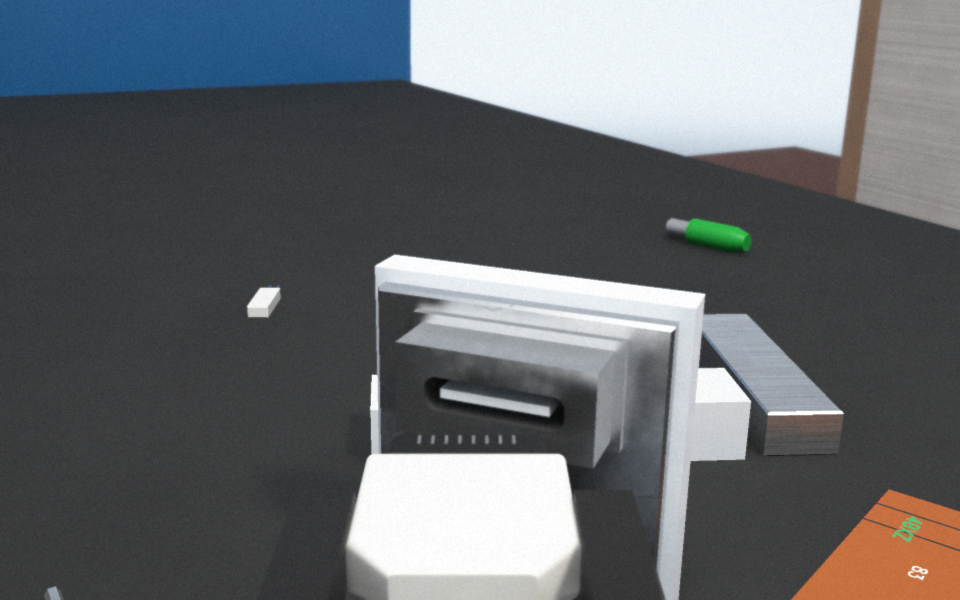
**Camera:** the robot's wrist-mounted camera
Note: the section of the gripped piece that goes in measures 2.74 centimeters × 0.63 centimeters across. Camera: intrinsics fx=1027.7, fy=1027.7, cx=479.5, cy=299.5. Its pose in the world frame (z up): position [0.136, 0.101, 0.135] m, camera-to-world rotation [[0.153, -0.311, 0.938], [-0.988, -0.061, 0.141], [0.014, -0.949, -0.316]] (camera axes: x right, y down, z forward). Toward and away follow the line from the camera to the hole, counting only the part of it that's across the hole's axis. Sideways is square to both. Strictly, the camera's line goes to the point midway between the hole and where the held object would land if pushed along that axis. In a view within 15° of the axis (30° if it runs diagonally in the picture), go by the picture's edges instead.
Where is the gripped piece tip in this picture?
(466, 450)
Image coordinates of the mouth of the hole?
(492, 403)
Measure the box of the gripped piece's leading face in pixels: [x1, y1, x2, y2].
[389, 434, 544, 466]
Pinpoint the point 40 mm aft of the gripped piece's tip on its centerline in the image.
(463, 573)
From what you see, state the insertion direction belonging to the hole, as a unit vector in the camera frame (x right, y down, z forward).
[0.37, -0.29, 0.88]
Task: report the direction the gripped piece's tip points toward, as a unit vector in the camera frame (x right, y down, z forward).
[0.00, -0.29, 0.96]
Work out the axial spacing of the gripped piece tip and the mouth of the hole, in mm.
12.5 mm
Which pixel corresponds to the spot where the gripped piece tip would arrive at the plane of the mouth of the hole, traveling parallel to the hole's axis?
(492, 422)
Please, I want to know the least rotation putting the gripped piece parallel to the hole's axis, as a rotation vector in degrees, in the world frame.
[0, -2, -22]
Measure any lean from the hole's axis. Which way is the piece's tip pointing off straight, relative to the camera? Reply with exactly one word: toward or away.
away
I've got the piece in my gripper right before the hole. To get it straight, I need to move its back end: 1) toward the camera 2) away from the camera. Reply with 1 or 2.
2
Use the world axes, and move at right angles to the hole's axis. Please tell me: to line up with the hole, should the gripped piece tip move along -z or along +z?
+z
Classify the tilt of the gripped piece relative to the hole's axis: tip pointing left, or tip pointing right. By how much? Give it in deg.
Left, 16°
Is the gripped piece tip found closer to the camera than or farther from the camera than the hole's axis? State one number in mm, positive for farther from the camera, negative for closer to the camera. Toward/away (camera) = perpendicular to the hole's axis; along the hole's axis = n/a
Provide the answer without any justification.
+3.1
